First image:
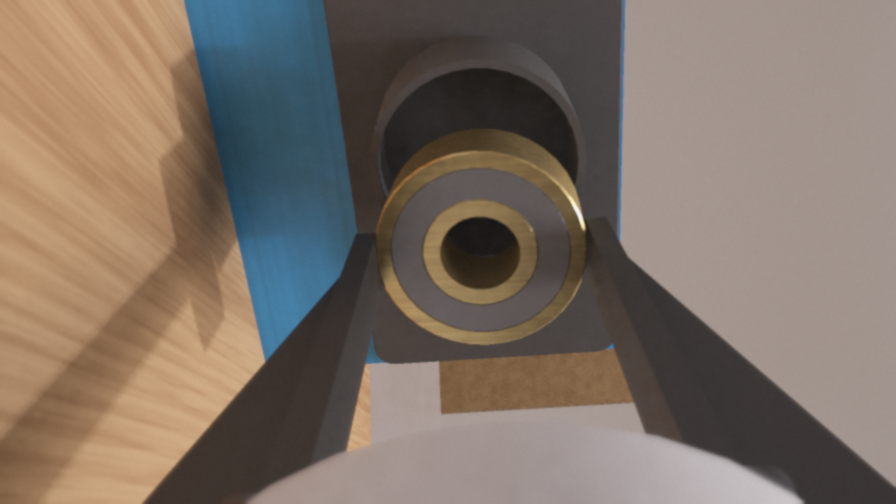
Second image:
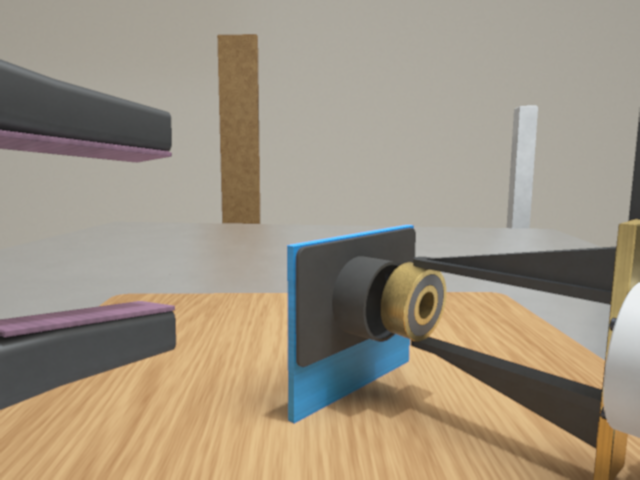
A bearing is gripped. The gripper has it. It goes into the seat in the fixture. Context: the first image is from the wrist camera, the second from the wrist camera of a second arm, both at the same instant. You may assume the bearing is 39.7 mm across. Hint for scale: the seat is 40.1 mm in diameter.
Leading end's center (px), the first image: (482, 223)
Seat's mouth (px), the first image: (477, 167)
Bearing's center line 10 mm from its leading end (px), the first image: (480, 243)
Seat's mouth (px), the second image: (388, 301)
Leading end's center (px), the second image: (403, 298)
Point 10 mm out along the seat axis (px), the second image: (404, 305)
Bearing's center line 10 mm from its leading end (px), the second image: (418, 302)
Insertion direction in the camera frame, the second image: [-0.74, -0.11, 0.66]
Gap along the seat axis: 2 mm
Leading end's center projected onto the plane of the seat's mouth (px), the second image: (399, 297)
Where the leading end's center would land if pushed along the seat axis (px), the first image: (482, 218)
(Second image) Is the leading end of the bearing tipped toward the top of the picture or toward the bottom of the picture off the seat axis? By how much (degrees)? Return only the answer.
Up, 4°
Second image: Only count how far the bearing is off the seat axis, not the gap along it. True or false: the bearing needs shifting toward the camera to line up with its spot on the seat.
True
